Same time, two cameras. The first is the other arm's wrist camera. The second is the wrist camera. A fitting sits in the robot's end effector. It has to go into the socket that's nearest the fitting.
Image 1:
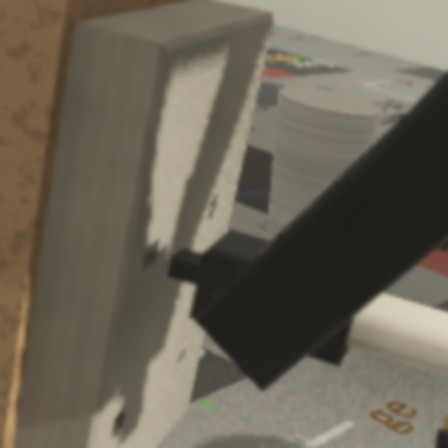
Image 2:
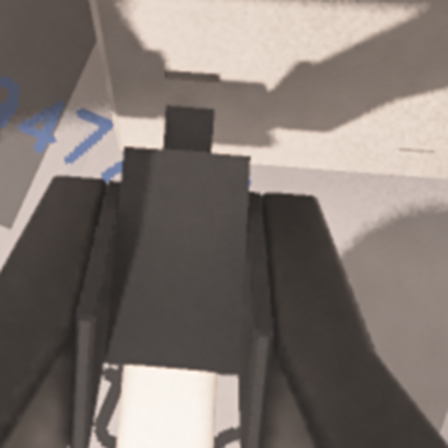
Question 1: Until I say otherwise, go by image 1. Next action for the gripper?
It's lined up and straight, so guide it straight in.
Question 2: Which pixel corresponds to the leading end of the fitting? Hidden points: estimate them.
[174, 261]
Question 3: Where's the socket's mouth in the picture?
[150, 254]
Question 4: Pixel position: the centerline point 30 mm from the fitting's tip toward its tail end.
[416, 335]
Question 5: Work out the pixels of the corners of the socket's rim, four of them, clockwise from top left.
[145, 248], [160, 237], [155, 261], [141, 272]
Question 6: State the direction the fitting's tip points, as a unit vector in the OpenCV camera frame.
[-0.90, -0.30, 0.33]
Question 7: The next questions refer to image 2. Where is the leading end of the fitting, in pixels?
[190, 110]
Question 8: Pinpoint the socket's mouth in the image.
[192, 76]
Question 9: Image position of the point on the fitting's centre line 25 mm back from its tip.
[169, 391]
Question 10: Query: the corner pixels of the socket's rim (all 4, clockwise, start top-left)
[165, 69], [220, 73], [219, 82], [165, 78]
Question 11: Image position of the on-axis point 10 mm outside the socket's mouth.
[184, 183]
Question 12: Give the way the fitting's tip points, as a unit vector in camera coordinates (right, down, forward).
[0.09, -0.96, 0.25]
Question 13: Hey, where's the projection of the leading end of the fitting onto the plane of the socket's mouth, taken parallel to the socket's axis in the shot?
[192, 76]
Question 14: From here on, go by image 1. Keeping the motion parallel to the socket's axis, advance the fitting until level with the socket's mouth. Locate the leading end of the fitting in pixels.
[150, 254]
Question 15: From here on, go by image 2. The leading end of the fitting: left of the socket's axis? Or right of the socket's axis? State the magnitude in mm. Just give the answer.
0 mm
